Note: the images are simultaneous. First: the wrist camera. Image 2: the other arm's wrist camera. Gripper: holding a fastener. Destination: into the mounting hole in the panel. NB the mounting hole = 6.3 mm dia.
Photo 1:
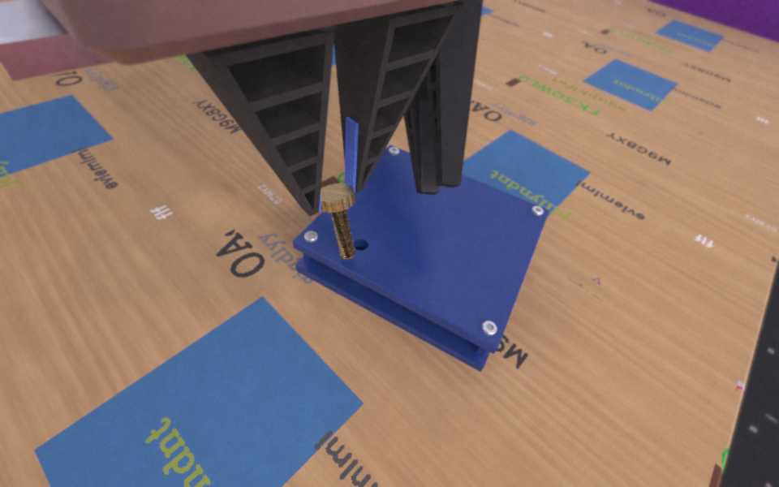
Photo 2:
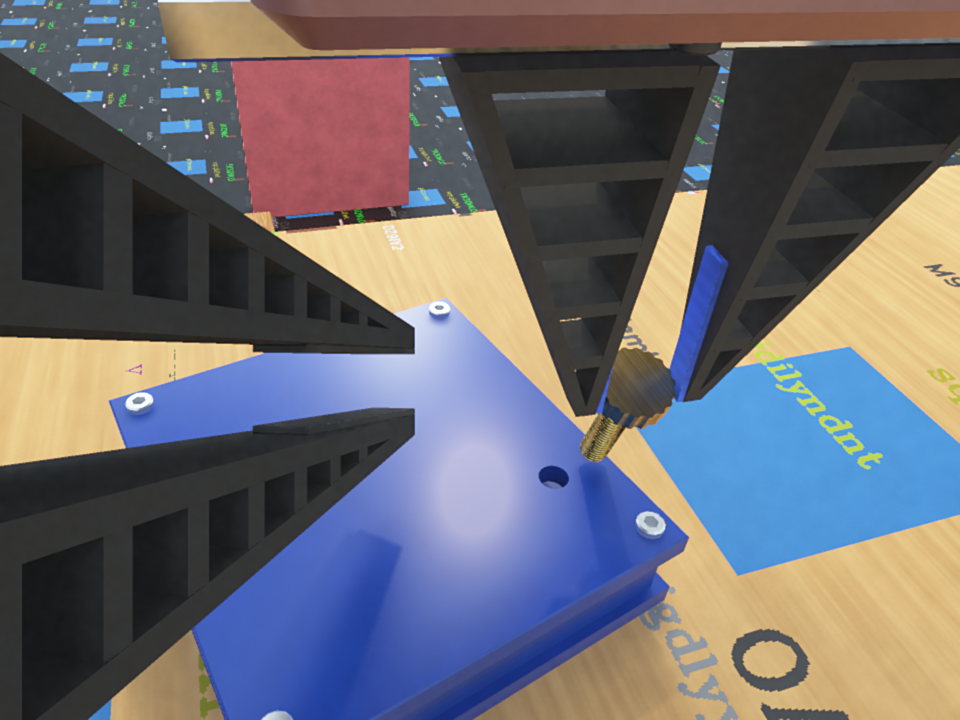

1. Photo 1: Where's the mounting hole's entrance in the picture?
(360, 244)
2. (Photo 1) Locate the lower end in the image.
(348, 255)
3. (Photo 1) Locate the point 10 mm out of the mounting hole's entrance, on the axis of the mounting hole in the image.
(362, 228)
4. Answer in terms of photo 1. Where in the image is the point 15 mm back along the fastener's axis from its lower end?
(341, 223)
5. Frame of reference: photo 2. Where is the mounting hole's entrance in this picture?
(553, 477)
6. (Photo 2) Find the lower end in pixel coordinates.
(593, 449)
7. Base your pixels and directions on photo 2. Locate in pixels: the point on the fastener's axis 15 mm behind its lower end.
(614, 416)
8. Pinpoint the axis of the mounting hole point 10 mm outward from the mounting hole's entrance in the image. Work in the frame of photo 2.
(560, 442)
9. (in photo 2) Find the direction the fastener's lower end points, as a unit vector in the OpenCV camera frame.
[-0.14, 0.52, 0.84]
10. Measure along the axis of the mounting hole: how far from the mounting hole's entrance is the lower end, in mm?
3.1 mm
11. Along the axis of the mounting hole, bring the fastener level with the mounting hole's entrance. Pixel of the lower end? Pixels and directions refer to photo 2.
(591, 459)
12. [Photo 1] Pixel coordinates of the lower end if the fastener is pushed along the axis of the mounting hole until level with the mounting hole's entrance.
(348, 259)
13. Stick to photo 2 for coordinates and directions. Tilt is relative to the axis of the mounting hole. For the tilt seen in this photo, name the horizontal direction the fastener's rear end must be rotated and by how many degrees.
Left, 9°
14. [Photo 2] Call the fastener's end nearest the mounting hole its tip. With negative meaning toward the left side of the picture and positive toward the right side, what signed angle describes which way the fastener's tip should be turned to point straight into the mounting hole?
+9°
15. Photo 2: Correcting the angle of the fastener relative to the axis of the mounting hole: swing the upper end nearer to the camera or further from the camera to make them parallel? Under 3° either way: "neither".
Further
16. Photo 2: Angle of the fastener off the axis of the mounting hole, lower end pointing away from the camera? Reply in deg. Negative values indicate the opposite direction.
+17
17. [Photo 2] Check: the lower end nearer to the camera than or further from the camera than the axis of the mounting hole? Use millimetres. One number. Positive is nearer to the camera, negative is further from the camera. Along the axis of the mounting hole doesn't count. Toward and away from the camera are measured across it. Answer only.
-7.2
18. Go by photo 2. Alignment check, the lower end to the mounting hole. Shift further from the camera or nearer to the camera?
Nearer
